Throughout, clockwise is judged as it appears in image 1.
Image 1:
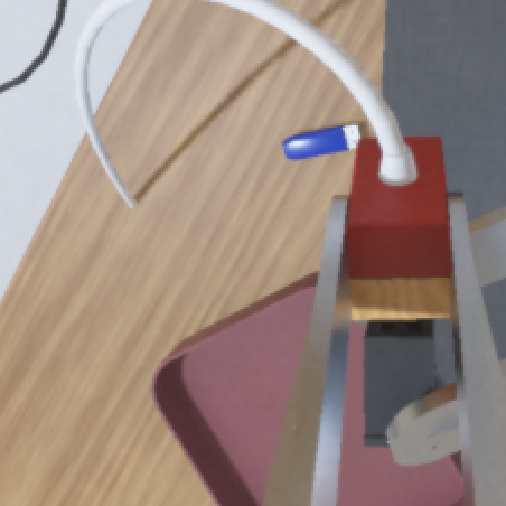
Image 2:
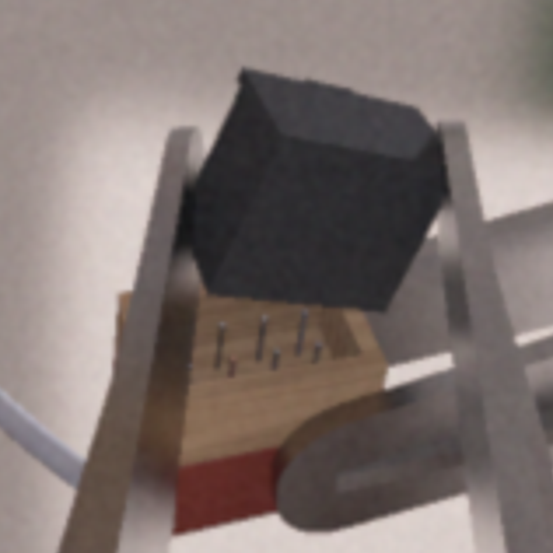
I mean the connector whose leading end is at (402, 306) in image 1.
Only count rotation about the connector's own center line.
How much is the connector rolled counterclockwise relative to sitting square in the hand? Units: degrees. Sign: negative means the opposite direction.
-25
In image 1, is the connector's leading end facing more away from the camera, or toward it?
toward
